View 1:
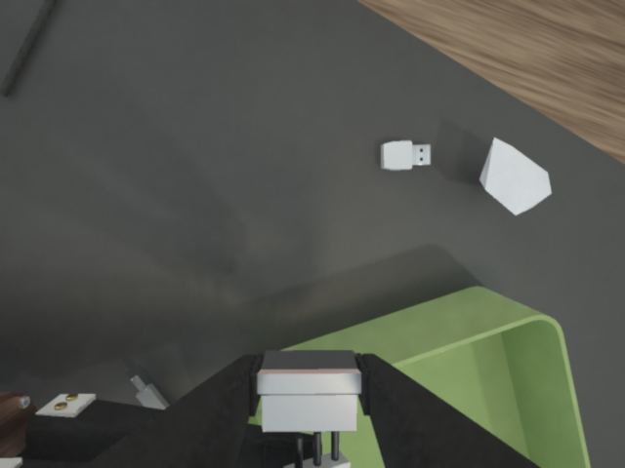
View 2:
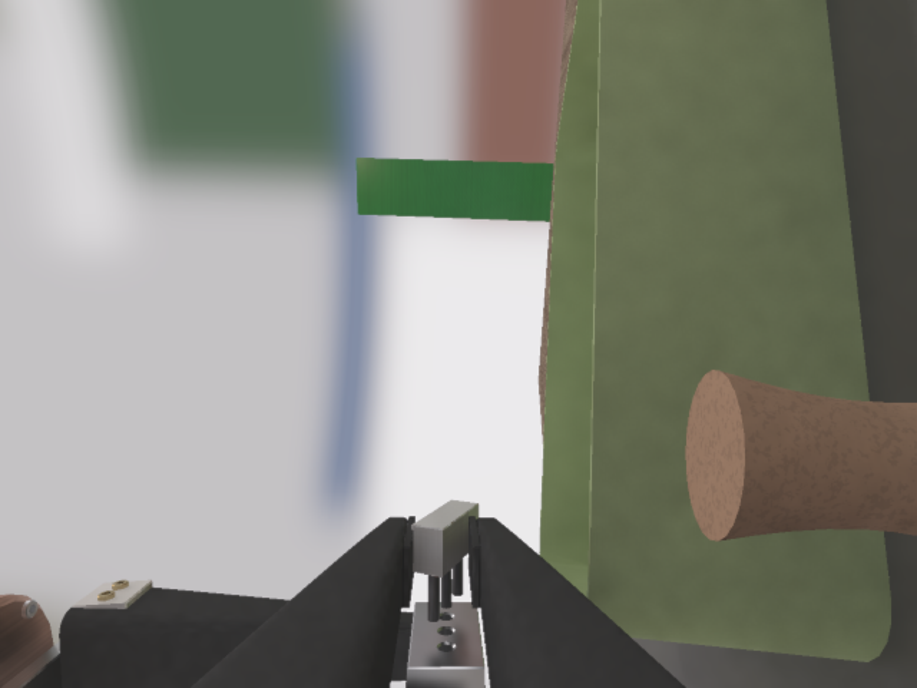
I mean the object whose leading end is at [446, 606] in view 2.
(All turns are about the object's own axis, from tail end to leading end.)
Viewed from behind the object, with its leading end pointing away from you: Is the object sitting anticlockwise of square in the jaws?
No

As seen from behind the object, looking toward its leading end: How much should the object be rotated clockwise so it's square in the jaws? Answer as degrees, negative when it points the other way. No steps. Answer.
-25

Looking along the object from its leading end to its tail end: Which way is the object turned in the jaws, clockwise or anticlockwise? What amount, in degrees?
Anticlockwise, 25°

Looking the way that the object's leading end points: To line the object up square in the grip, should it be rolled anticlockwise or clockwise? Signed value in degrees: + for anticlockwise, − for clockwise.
25
